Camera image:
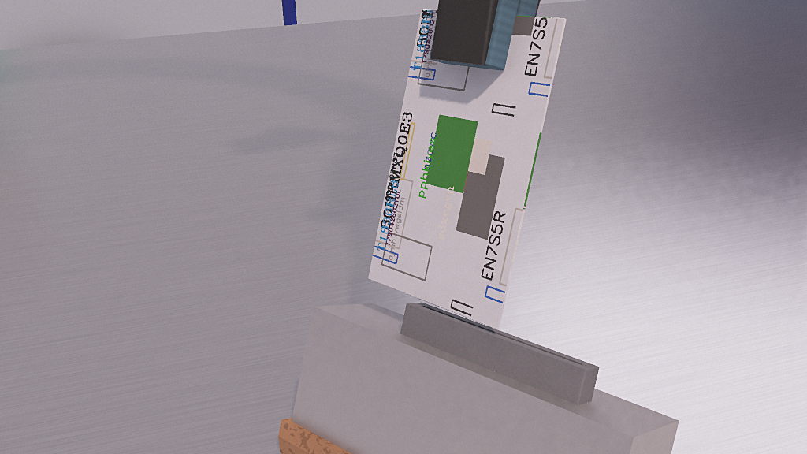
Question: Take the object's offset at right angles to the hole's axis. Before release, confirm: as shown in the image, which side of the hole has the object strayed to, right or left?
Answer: Left
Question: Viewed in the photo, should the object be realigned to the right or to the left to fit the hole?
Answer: Right
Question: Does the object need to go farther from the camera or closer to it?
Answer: Closer to the camera, by 13 mm.
